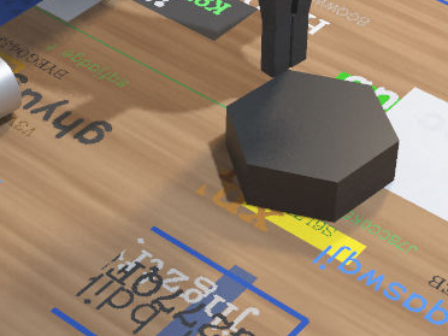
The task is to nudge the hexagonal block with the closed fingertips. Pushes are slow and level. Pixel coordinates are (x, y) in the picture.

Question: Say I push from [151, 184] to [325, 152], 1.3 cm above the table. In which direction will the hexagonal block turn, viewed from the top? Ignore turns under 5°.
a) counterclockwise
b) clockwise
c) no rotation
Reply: a
